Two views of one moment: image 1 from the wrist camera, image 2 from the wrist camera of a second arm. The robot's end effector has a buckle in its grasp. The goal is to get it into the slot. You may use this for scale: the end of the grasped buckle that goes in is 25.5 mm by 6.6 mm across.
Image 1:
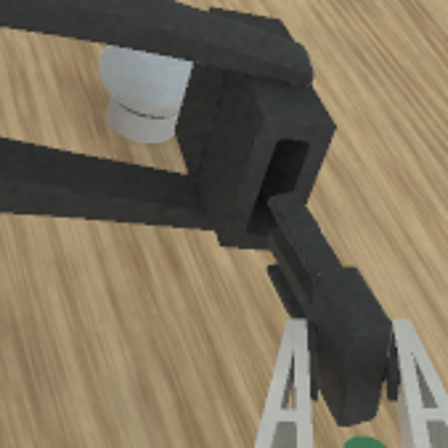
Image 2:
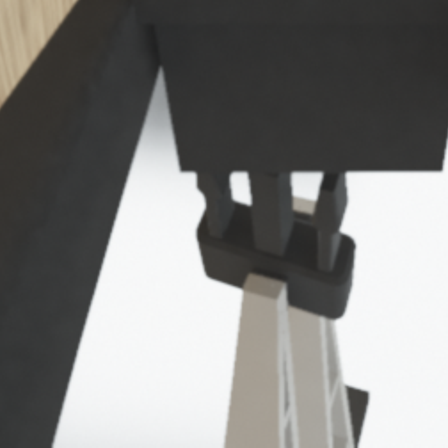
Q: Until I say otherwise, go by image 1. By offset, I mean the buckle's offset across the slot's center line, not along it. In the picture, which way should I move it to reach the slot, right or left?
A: right

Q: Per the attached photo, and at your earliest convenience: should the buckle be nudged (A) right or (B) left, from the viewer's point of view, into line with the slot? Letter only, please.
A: A

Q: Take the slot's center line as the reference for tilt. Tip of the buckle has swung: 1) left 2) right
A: 1

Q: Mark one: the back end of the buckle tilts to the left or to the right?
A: right

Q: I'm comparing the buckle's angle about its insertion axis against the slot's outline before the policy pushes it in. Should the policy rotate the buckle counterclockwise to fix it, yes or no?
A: No.

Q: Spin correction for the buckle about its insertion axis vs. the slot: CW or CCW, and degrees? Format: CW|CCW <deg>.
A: CW 17

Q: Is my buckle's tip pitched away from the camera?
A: No.

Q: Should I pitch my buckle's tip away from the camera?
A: Yes.

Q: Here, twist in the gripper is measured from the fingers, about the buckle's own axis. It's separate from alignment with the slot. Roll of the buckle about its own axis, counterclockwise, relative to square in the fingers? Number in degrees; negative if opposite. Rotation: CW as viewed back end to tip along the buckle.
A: -1

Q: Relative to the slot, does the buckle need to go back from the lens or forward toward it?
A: Forward toward the lens, 5.9 mm.

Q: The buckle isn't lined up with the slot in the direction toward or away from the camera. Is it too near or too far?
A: Too far

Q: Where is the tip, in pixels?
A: (281, 233)

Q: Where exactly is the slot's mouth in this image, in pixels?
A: (277, 189)

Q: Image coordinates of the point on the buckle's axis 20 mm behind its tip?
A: (314, 291)

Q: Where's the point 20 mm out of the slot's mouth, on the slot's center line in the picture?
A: (300, 242)

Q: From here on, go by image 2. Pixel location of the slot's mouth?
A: (311, 123)

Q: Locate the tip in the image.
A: (269, 153)

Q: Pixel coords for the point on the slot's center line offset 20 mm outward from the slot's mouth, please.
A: (311, 202)

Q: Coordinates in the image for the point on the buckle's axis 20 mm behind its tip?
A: (273, 213)

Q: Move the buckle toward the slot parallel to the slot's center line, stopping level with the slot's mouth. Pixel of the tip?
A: (267, 118)

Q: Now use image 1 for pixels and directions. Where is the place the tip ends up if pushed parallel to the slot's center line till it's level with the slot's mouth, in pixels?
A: (272, 212)
